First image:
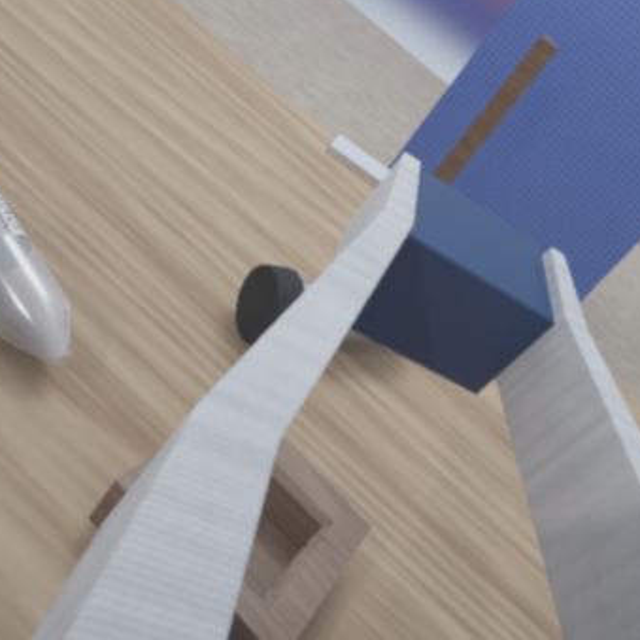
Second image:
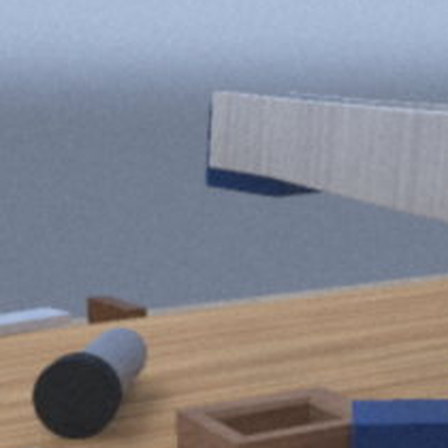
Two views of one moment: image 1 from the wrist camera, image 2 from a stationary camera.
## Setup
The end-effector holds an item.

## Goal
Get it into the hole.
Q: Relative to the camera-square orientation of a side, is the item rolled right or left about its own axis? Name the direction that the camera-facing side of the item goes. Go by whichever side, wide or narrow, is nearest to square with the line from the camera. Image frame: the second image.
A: left
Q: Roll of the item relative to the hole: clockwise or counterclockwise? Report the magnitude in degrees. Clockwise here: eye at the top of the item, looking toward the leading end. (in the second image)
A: 28° counterclockwise
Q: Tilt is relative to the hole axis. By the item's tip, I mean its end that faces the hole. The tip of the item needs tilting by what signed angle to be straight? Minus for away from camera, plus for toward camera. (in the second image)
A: +3°
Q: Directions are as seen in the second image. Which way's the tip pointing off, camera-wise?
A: Away from the camera.
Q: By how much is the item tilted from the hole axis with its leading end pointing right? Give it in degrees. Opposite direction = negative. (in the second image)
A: -5
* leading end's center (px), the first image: [410, 315]
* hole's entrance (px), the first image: [249, 504]
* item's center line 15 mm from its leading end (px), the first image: [450, 273]
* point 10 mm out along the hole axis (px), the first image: [268, 481]
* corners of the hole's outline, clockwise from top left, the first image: [162, 483], [234, 427], [326, 522], [267, 597]
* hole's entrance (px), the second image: [279, 414]
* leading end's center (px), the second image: [274, 188]
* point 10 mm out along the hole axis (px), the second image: [279, 384]
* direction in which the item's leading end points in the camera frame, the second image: [-0.08, 0.97, 0.22]
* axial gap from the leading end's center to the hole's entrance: 72.8 mm
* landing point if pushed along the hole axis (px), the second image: [279, 414]
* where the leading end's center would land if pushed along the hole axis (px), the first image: [250, 503]
